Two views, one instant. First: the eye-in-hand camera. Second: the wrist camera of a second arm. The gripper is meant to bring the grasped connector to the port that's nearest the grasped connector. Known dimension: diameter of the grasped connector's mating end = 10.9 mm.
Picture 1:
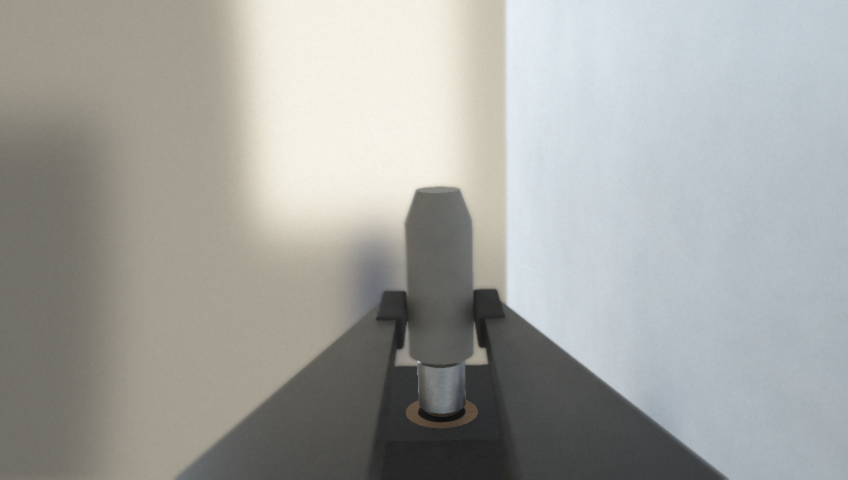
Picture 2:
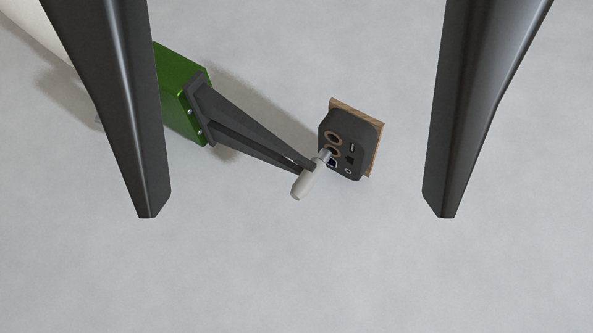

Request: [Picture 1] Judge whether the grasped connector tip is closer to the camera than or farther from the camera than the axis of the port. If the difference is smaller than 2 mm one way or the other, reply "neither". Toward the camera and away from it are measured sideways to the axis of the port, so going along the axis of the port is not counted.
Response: Closer
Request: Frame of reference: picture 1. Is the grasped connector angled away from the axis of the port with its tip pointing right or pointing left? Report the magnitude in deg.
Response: 0°
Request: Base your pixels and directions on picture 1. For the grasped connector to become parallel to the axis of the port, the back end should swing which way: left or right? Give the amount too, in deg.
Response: 0°
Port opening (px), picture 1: [441, 411]
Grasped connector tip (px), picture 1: [442, 409]
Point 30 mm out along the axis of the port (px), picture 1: [439, 288]
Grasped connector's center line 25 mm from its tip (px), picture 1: [440, 305]
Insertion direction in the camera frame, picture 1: [0.03, 0.98, 0.22]
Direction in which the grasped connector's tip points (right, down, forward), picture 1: [0.03, 0.98, 0.22]
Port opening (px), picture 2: [332, 150]
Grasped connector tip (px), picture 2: [327, 150]
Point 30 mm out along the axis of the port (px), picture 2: [313, 177]
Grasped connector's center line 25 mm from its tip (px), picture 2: [312, 172]
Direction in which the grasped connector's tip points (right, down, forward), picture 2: [0.55, -0.75, 0.36]
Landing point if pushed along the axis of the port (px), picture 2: [329, 149]
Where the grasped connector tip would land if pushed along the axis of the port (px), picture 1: [442, 417]
